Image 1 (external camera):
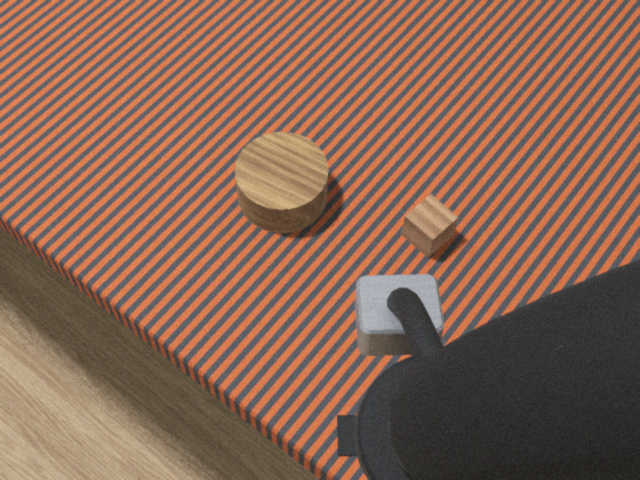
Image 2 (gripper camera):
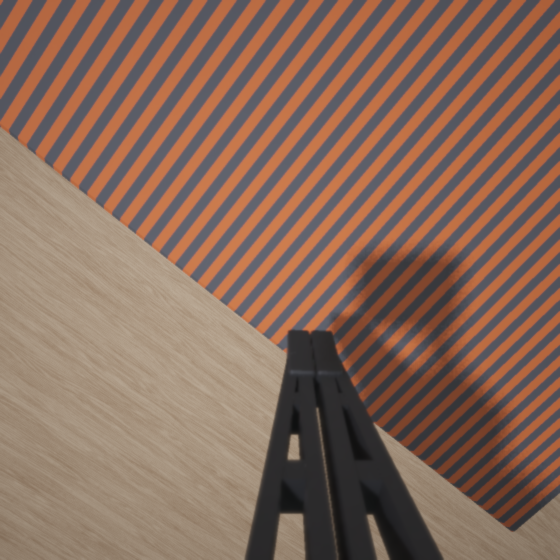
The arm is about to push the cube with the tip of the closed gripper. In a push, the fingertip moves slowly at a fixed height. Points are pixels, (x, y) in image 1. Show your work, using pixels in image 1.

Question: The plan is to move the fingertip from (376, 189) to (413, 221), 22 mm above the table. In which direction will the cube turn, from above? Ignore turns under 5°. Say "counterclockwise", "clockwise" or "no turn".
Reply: Center of mass: (429, 226)
Looking along the push, its line passes 10 mm right of the center of mass.
Pushing on the right turns it counterclockwise.
Answer: counterclockwise
